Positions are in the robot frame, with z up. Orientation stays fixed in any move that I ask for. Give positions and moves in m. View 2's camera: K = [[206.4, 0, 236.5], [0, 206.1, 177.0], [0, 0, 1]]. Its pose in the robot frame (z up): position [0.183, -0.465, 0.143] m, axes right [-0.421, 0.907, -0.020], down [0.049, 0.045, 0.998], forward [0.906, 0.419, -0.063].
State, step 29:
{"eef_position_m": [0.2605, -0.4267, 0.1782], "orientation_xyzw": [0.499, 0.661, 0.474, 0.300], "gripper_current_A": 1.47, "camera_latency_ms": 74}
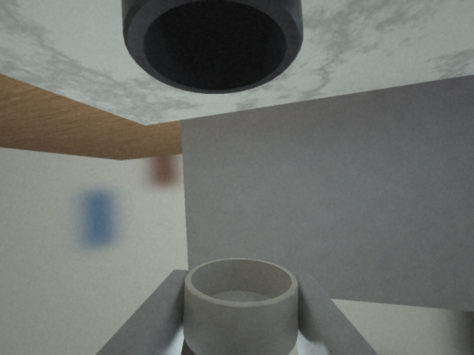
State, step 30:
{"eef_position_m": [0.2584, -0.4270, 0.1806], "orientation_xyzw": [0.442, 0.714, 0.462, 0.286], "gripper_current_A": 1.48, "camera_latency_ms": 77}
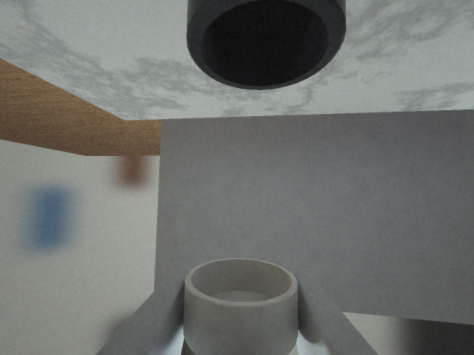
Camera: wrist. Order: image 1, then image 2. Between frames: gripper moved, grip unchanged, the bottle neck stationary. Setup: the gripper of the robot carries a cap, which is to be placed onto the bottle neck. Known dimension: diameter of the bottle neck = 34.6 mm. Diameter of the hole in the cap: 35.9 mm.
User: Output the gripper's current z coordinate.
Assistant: 0.1806 m
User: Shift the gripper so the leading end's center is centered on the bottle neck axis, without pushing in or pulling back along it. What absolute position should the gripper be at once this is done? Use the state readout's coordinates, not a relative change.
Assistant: [0.2287, -0.4373, 0.1806]
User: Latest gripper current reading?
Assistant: 1.48 A
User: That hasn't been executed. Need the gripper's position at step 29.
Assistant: [0.2605, -0.4267, 0.1782]
